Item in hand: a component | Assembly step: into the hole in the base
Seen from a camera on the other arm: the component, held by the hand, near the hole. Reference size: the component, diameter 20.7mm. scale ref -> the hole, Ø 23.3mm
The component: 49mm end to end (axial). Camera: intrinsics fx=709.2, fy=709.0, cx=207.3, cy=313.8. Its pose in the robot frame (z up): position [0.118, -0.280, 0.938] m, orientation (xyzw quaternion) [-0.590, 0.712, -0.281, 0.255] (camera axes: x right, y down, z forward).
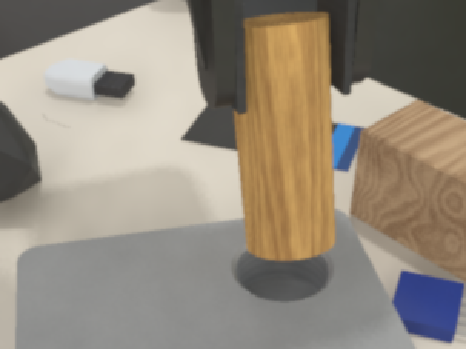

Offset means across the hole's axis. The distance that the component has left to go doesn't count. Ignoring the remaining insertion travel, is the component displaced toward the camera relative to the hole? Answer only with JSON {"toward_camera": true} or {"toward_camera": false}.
{"toward_camera": true}

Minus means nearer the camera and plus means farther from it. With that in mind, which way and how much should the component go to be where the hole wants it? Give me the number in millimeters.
+4.0 mm

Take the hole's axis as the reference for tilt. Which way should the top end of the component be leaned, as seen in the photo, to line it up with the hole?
Right

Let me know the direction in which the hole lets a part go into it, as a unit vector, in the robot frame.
[0.00, 0.00, -1.00]

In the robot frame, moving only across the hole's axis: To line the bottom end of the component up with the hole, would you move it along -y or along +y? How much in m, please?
0.0004 m +y

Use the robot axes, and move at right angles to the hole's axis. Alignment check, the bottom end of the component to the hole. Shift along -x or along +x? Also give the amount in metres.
0.0043 m +x

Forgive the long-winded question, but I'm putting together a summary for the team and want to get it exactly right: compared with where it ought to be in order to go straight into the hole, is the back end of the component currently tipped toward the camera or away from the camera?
Away

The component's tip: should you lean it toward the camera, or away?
away
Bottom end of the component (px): (290, 242)
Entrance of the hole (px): (282, 266)
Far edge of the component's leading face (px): (292, 225)
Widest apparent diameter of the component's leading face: 89 px
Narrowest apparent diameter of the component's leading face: 34 px
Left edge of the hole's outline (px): (235, 263)
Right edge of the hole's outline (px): (329, 268)
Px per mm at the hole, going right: 4.0
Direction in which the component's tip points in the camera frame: [0.11, 0.88, 0.47]
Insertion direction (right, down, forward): [0.03, 0.70, 0.71]
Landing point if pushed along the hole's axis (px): (288, 277)
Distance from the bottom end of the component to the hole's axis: 0.0044 m
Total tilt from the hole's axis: 18°
